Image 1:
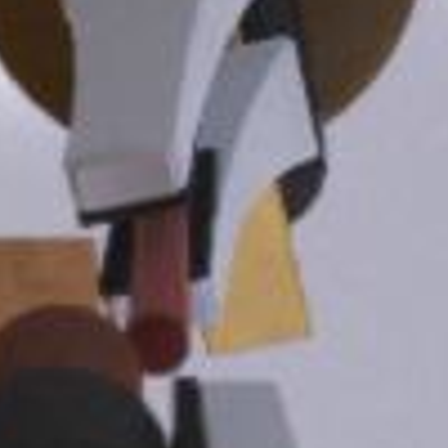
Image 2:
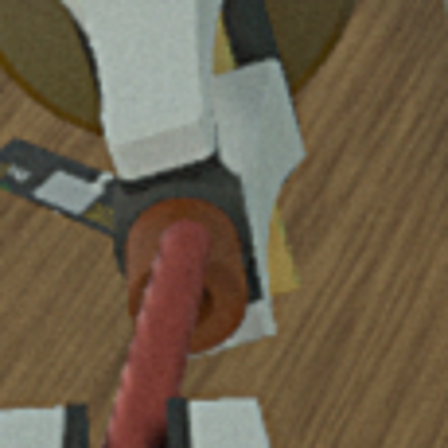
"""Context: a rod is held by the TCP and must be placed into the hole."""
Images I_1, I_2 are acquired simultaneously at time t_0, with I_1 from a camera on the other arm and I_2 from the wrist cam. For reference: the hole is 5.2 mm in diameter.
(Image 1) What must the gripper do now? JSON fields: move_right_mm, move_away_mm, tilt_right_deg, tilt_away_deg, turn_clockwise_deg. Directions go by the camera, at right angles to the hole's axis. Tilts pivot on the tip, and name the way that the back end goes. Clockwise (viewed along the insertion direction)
{"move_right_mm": -7.1, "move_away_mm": 1.7, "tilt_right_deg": -3, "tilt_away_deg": -8, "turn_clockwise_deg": 0}
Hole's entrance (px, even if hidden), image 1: [61, 375]
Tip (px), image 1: [156, 344]
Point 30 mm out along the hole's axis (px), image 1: [66, 226]
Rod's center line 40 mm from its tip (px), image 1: [162, 221]
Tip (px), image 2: [186, 244]
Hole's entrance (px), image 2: [188, 304]
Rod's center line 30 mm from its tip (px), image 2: [145, 408]
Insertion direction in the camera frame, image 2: [-0.03, -0.45, 0.89]
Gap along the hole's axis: 1.3 mm
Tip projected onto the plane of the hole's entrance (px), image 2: [186, 238]
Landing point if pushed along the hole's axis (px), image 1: [157, 352]
